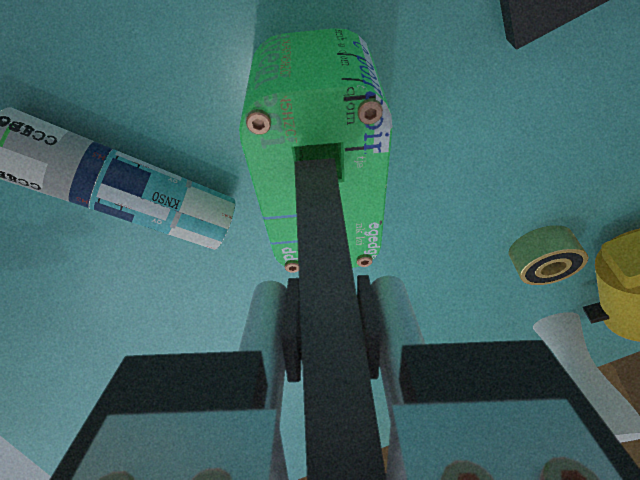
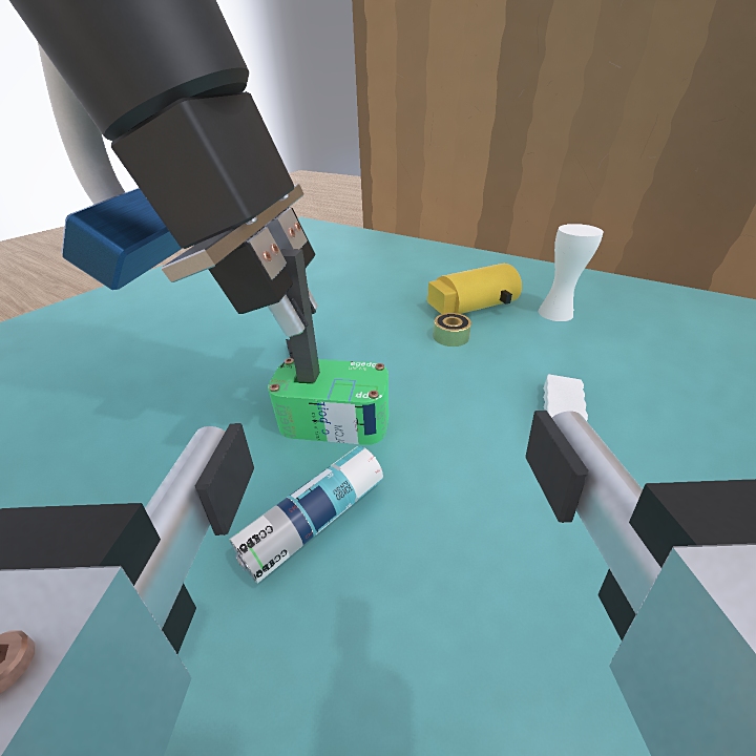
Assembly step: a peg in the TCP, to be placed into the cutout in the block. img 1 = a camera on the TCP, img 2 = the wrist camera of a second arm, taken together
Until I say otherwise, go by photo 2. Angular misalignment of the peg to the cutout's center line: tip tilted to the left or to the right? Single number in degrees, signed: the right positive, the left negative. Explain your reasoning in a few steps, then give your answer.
Tip at [309, 376]
50 mm back along its center line: [295, 292]
If it were straight, that would be at [294, 293]
The difference has a component of 1.2 px to the right
At about 2.13 px/mm, that's 1.2 / 2.13 = 0.6 mm
Its tail end leans asin(0.6 / 50) = 1° that way, so its tip points to the left
Answer: -1
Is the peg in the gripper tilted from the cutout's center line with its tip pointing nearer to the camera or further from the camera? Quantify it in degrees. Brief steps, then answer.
Tip at [309, 376]
50 mm back along its center line: [295, 292]
If it were straight, that would be at [294, 293]
The difference has a component of 1.2 px further from the camera
At about 0.89 px/mm, that's 1.2 / 0.89 = 1.3 mm
Its tail end leans asin(1.3 / 50) = 1° that way, so its tip points nearer to the camera
Answer: 1 deg nearer
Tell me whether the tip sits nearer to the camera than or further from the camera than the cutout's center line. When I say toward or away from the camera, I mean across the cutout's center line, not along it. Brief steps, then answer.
Photo 2: tip at [309, 376], cutout at [305, 376]
Photo 1: tip at [315, 175], cutout at [319, 165]
Let g be the gap along the axis, d the offset away from photo 2's camera, and s the offset to the right in photo 2
s ≈ 1.9 mm
In photo 2 it looks -0.6 mm out along the axis: 0.8 g + 0.6 d = -0.6
In photo 1 it looks -1.2 mm across the axis (right is positive): 0.91 d + 0.41 s = -1.2
Solving: g = 0.9 mm, d = -2.2 mm
Answer: Nearer
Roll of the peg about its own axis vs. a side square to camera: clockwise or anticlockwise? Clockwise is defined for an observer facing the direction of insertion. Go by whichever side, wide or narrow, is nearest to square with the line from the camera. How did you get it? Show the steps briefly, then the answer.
Across its tip, its midline runs from [300, 376] to [317, 377]
Square to the camera, that would run from [300, 378] to [317, 375]
So it's rolled about 24° clockwise
Answer: Clockwise
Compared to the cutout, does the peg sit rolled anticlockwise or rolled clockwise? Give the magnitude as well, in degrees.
2 deg clockwise
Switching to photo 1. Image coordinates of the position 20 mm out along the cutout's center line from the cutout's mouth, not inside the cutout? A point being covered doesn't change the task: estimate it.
[323, 224]
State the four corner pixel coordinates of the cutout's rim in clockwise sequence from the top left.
[294, 148], [341, 144], [342, 180], [299, 184]
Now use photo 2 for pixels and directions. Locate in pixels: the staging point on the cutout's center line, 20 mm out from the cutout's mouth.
[300, 346]
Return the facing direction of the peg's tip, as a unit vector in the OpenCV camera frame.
[0.02, 0.80, 0.59]
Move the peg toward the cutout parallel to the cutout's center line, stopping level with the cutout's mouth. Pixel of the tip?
[309, 377]
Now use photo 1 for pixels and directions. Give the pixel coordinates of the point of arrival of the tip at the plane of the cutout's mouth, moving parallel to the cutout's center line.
[315, 173]
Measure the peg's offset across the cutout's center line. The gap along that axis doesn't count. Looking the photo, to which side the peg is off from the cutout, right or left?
Left
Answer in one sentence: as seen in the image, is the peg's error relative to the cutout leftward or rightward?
Its error is leftward.
